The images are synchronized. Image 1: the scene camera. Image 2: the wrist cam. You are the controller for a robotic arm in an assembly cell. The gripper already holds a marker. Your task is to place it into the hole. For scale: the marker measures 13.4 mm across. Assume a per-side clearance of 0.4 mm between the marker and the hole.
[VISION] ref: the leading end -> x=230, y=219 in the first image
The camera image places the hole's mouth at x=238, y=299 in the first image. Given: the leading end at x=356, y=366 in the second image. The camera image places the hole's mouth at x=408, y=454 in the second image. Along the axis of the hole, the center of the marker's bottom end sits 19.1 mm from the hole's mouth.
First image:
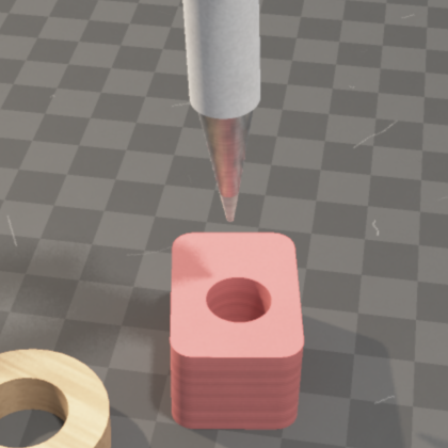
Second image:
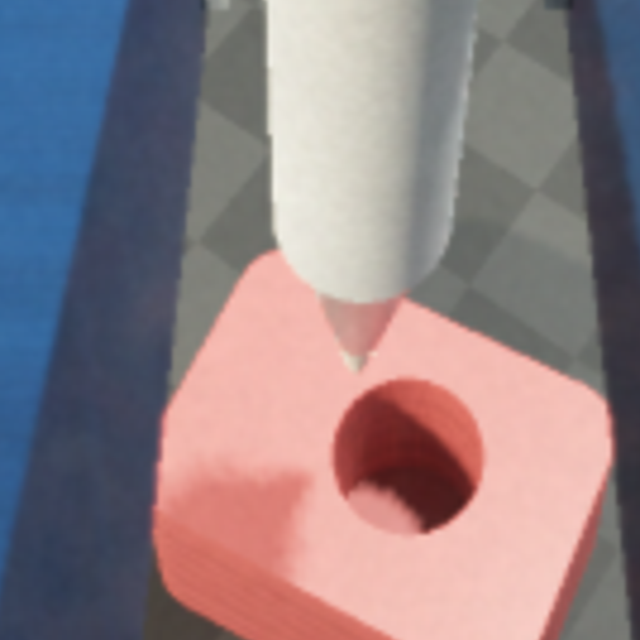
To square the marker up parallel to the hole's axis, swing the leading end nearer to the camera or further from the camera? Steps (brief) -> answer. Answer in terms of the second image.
Leading end at x=356, y=366
50 mm back along its center line: x=367, y=99
If it were straight, that would be at x=352, y=52
The difference has a component of 45.1 px nearer to the camera
At about 12.97 px/mm, that's 45.1 / 12.97 = 3.5 mm
Its tail end leans asin(3.5 / 50) = 4° that way, so its leading end points further from the camera
Answer: nearer
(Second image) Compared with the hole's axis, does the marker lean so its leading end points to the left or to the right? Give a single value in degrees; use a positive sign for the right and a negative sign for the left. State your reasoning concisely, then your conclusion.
Leading end at x=356, y=366
50 mm back along its center line: x=367, y=99
If it were straight, that would be at x=352, y=52
The difference has a component of 16.4 px to the right
At about 14.48 px/mm, that's 16.4 / 14.48 = 1.1 mm
Its tail end leans asin(1.1 / 50) = 1° that way, so its leading end points to the left
Answer: -1
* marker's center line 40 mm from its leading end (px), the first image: x=223, y=60
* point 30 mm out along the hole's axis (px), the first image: x=242, y=190
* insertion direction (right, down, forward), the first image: [0.00, 0.75, 0.66]
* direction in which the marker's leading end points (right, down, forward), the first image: [0.06, 0.72, 0.69]
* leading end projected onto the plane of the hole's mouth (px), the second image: x=357, y=455
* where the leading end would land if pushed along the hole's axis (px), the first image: x=228, y=286
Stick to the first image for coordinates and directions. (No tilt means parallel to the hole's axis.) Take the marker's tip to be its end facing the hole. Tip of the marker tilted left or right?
Right
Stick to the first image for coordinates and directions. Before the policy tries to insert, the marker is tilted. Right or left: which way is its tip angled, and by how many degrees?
Right, 3 degrees
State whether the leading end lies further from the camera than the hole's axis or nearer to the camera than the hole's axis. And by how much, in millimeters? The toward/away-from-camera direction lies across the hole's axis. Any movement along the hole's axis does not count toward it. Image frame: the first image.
further, 4.1 mm
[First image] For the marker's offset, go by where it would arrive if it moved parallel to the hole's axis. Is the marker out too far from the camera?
Yes
